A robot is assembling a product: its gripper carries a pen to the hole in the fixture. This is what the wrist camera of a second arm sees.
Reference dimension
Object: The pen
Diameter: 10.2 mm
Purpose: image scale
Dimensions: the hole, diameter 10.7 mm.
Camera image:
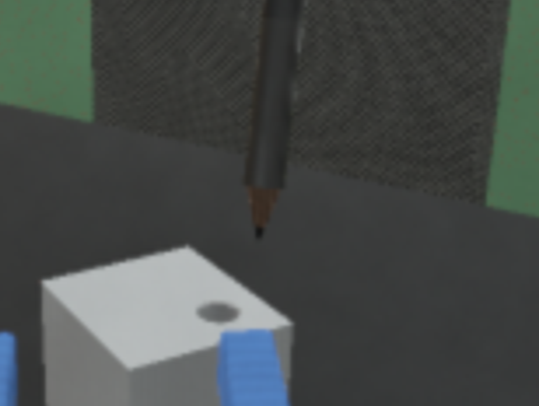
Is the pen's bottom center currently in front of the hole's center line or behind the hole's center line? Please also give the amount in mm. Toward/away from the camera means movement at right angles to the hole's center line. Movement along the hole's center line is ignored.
2 mm in front
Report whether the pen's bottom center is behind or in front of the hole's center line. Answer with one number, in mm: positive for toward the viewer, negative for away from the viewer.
2
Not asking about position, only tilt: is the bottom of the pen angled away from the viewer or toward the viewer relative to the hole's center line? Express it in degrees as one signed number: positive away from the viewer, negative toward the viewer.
-16
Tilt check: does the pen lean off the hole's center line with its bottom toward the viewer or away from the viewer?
Toward
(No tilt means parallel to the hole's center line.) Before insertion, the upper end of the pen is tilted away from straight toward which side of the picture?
Right
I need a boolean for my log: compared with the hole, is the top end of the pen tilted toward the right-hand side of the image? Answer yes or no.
yes
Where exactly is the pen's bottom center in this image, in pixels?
[258, 238]
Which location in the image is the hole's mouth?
[218, 311]
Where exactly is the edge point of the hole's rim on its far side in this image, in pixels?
[219, 302]
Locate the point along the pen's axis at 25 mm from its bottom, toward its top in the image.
[269, 138]
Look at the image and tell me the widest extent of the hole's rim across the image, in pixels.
42
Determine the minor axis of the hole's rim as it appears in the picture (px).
20
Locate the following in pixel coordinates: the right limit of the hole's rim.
[239, 312]
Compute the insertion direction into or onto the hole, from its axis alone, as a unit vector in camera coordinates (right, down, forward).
[0.01, 0.92, 0.38]
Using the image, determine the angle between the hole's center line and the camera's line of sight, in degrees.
62
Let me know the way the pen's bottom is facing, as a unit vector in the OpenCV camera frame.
[-0.09, 0.99, 0.12]
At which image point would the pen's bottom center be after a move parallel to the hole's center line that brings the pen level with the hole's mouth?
[255, 316]
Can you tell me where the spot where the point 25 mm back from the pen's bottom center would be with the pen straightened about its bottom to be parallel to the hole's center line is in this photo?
[261, 143]
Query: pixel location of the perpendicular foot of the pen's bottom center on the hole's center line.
[220, 234]
